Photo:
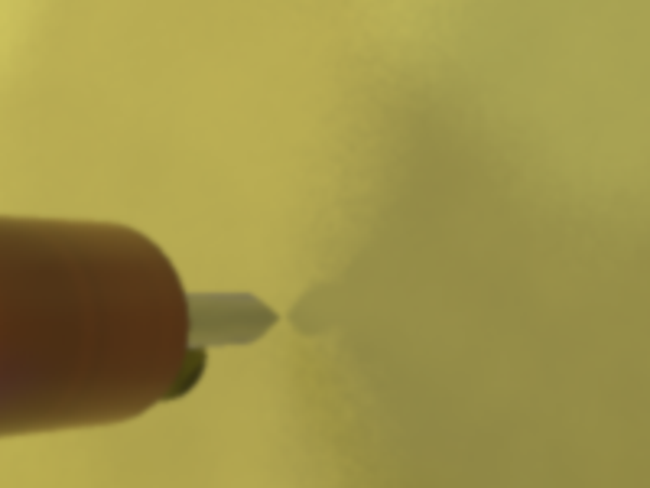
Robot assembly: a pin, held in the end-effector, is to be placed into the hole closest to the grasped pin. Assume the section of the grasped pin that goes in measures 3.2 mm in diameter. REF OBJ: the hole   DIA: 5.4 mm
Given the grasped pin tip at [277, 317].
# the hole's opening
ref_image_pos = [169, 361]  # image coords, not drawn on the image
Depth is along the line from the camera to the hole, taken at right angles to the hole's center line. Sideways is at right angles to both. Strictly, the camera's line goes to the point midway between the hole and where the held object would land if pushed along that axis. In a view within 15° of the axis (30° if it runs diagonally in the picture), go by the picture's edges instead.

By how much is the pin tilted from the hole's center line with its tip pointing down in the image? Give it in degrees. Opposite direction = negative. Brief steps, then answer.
Tip at [277, 317]
30 mm back along its center line: [28, 325]
If it were straight, that would be at [50, 116]
The difference has a component of 175.4 px down in the image
At about 19.73 px/mm, that's 175.4 / 19.73 = 8.9 mm
Its rear end leans asin(8.9 / 30) = 17° that way, so its tip points up in the image
Final answer: -17
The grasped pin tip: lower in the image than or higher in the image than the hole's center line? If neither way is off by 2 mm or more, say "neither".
Higher
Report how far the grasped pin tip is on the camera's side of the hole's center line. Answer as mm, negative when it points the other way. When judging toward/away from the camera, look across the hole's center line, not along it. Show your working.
Tip at [277, 317], hole at [169, 361]
Gap along the axis ≈ 1.0 mm
Pushed straight in, it lands at [283, 323]
Its miss has a component of 63.7 px towards the camera
Scale that way ≈ 13.23 px/mm
Offset = 63.7 / 13.23 = 4.8 mm
Final answer: +4.8
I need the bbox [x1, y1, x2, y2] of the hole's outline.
[132, 322, 207, 401]
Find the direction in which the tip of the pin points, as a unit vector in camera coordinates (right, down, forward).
[0.42, 0.00, 0.91]
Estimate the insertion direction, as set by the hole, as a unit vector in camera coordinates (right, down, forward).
[0.39, 0.36, 0.85]
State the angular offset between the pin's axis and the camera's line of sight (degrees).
25
